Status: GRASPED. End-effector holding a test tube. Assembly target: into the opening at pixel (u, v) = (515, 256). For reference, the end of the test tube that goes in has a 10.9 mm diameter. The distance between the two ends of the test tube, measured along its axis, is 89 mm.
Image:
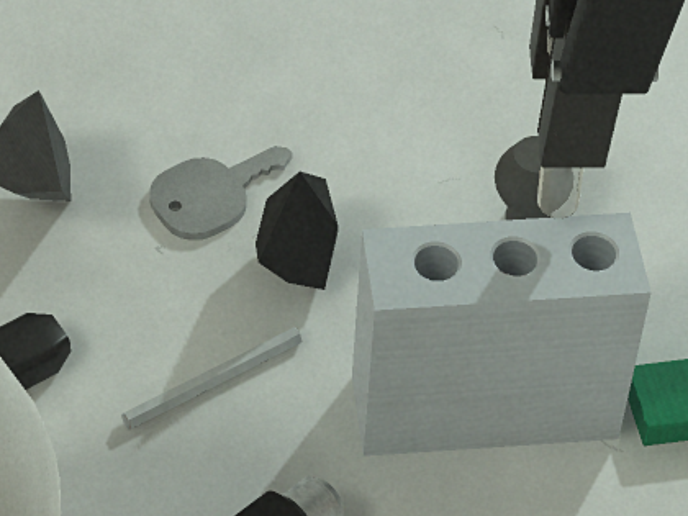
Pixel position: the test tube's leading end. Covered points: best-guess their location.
(558, 201)
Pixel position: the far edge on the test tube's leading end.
(560, 184)
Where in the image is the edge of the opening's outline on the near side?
(512, 273)
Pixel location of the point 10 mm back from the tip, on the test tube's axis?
(560, 184)
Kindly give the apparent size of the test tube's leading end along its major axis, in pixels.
38
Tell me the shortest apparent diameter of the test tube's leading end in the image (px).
34
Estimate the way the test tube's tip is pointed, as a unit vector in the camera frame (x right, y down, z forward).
[0.09, 0.50, 0.86]
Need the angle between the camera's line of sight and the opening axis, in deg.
38.0
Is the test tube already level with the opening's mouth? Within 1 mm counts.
No
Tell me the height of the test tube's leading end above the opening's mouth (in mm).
7.1
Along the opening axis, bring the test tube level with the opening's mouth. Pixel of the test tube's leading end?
(555, 218)
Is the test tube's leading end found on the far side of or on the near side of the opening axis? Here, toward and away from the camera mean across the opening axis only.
Far side
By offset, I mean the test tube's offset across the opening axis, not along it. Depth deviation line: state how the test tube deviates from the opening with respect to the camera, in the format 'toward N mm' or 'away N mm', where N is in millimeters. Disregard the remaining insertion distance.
away 14.7 mm
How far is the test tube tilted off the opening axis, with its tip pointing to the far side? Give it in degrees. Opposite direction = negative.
14.0
